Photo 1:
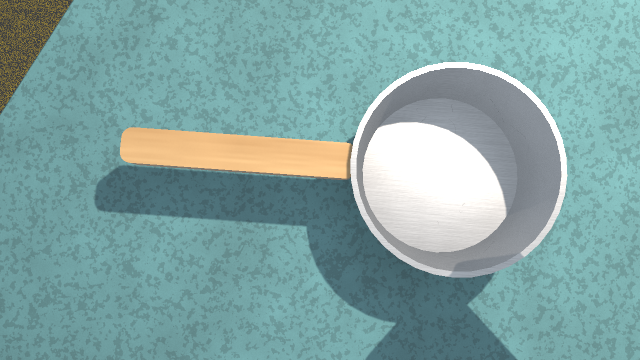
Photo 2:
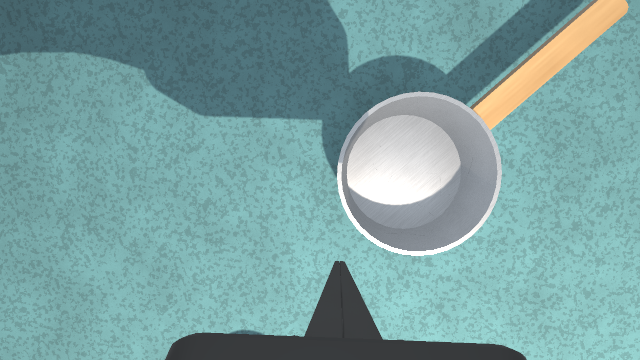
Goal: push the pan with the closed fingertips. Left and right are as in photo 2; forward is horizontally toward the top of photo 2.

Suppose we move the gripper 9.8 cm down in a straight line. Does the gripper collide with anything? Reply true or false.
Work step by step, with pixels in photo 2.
Path of the gripper's tip: (339, 264) to (332, 222)
Height above the table: 13.9 cm to 4.1 cm
Nothing is in the way.
Answer: false
